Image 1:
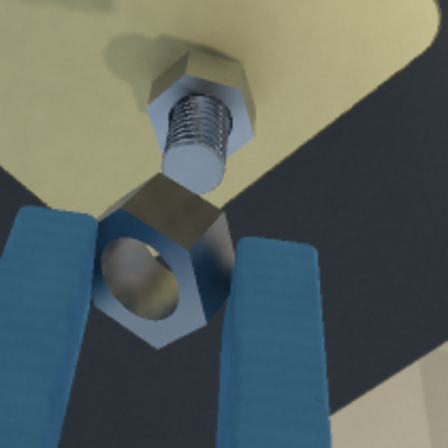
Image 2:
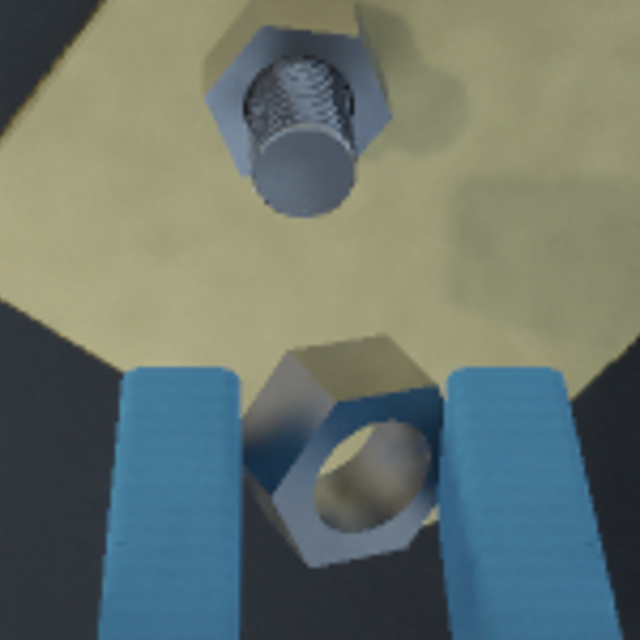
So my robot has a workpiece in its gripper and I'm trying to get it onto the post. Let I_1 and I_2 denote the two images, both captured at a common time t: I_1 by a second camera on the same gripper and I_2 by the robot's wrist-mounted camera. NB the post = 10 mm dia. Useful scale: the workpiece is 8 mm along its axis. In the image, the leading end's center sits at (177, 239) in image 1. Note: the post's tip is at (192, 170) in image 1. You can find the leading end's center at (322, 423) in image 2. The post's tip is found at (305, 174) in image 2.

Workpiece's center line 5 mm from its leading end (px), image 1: (155, 262)
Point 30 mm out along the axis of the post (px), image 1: (169, 316)
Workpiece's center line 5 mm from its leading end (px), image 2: (351, 455)
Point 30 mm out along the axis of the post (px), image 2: (322, 359)
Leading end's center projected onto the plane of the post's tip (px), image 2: (307, 258)
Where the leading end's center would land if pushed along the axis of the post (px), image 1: (197, 120)

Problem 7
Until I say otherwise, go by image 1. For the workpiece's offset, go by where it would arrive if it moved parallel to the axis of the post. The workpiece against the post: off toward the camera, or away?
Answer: toward the camera

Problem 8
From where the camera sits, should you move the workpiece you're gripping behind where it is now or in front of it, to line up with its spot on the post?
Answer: Behind
